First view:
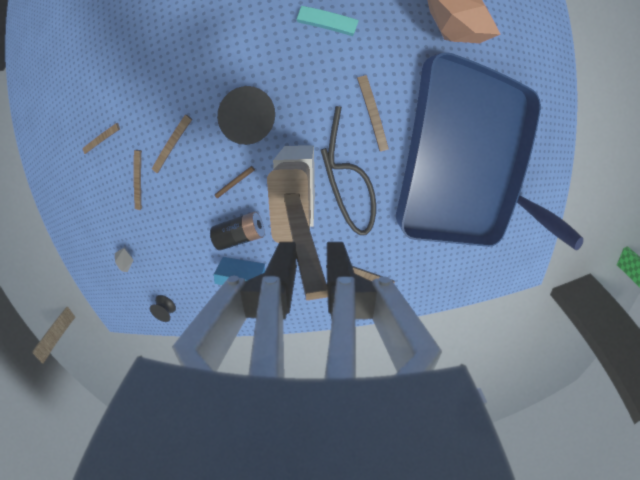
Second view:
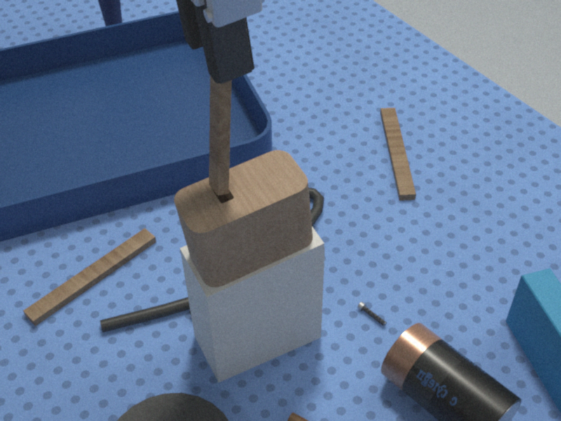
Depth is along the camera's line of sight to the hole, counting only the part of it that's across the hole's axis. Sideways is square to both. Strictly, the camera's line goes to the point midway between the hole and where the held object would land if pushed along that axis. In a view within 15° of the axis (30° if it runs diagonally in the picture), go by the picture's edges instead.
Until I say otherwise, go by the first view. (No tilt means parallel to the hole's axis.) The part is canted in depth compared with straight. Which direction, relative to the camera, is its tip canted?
Toward the camera
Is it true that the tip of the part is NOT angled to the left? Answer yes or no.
no
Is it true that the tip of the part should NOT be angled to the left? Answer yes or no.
yes
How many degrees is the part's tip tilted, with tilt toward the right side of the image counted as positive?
-18°
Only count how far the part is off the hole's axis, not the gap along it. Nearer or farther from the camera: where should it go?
farther
